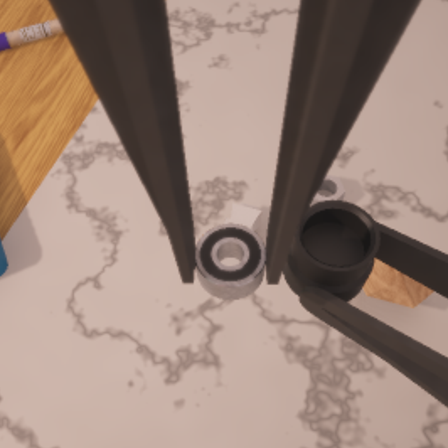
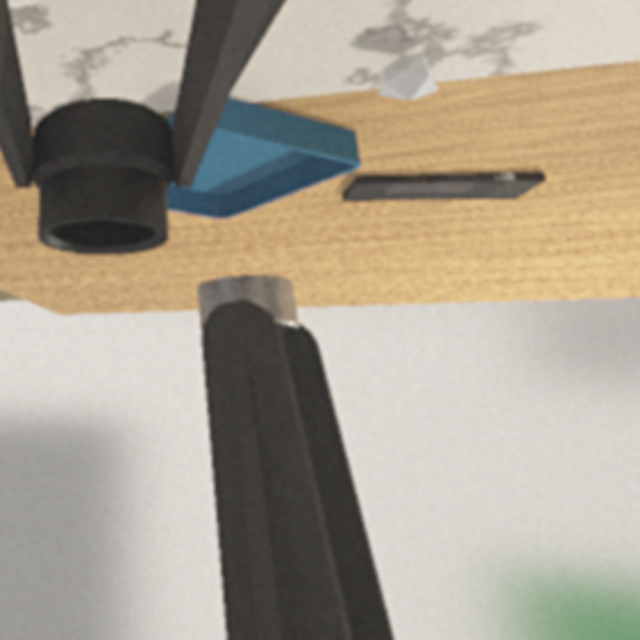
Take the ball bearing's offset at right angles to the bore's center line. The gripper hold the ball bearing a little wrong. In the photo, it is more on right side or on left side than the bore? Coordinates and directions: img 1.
Left side
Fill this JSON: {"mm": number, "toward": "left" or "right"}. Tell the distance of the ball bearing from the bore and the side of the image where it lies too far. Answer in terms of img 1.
{"mm": 28, "toward": "left"}
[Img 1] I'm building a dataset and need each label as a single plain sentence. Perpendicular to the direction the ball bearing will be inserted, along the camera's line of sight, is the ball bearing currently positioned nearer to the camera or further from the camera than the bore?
It is positioned nearer to the camera.
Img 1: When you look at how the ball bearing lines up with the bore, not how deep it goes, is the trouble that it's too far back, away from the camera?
No
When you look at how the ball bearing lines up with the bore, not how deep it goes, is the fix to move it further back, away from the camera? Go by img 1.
Yes
